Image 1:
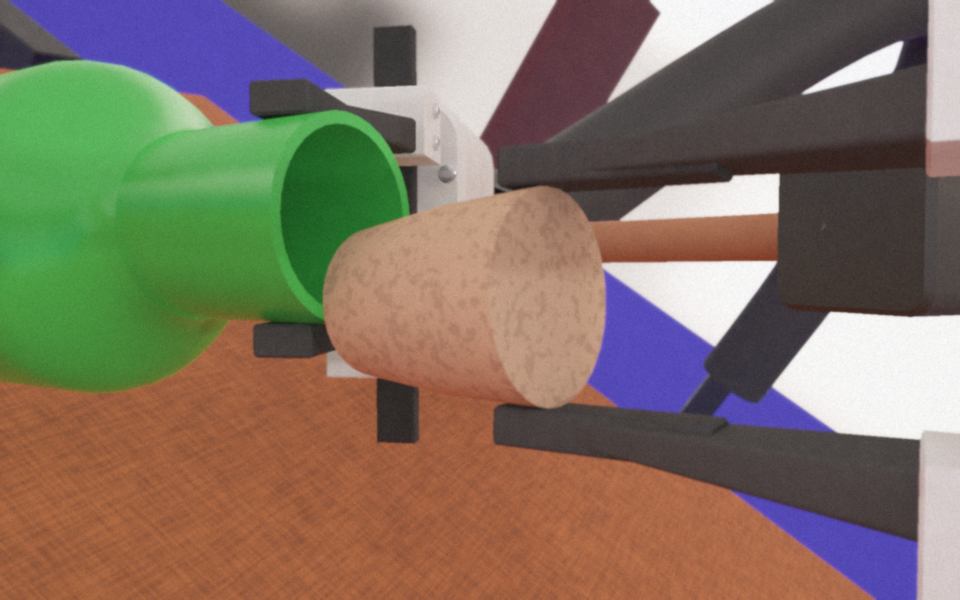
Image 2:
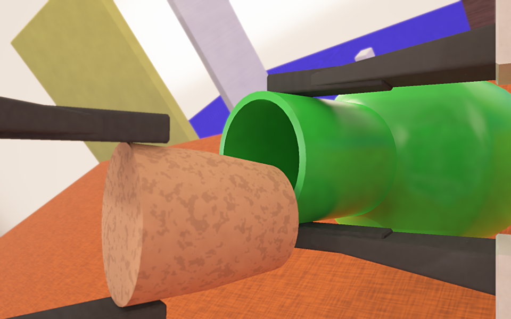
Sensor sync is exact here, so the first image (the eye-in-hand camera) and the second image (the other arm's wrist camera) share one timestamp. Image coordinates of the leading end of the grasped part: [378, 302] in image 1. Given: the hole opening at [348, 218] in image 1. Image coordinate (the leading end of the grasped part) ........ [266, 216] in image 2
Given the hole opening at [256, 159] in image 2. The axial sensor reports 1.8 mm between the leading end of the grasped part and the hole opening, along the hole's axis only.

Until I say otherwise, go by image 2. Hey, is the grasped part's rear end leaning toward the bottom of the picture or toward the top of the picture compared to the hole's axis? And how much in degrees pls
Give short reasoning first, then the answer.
Leading end at [266, 216]
30 mm back along its center line: [149, 221]
If it were straight, that would be at [155, 229]
The difference has a component of 7.7 px toward the top of the picture
At about 4.77 px/mm, that's 7.7 / 4.77 = 1.6 mm
Its rear end leans asin(1.6 / 30) = 3° that way, so its leading end points toward the bottom of the picture
Answer: 3 deg up
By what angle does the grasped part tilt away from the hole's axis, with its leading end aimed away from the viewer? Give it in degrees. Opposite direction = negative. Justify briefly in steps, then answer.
Leading end at [266, 216]
30 mm back along its center line: [149, 221]
If it were straight, that would be at [155, 229]
The difference has a component of 6.7 px away from the viewer
At about 2.02 px/mm, that's 6.7 / 2.02 = 3.3 mm
Its rear end leans asin(3.3 / 30) = 6° that way, so its leading end points toward the viewer
Answer: -6
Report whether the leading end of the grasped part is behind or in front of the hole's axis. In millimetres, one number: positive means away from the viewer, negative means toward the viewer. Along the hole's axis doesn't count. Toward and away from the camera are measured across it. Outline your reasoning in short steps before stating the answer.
Image 2: leading end at [266, 216], hole at [256, 159]
Image 1: leading end at [378, 302], hole at [348, 218]
Let g be the gap along the axis, d the offset away from image 2's camera, and s the offset downward in image 2
s ≈ 15.0 mm
In image 2 it looks -2.4 mm out along the axis: 0.78 g + 0.62 d - 0.06 s = -2.4
In image 1 it looks 4.4 mm out along the axis: 0.77 g - 0.64 d = 4.4
Solving: g = 1.8 mm, d = -4.7 mm
Answer: -4.7
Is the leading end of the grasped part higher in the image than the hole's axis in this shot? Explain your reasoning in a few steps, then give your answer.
Leading end at [266, 216], hole at [256, 159]
Gap along the axis ≈ 1.8 mm
Pushed straight in, it lands at [271, 216]
Its miss has a component of 57.4 px toward the bottom of the picture
Scale that way ≈ 3.82 px/mm
Offset = 57.4 / 3.82 = 15.0 mm
Answer: no
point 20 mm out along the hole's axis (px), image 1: [446, 214]
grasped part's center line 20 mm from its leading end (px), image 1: [467, 299]
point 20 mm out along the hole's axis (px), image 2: [191, 159]
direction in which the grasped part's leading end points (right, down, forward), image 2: [0.85, 0.04, 0.53]
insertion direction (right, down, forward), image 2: [0.78, 0.00, 0.62]
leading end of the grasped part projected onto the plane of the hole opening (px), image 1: [371, 301]
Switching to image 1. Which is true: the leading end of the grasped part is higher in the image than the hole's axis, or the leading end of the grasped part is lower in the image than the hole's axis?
lower
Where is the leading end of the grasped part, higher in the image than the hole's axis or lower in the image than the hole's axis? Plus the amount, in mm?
14.6 mm lower
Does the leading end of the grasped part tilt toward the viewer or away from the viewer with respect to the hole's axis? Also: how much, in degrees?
7 deg away
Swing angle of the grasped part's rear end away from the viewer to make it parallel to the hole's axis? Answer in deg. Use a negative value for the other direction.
+7
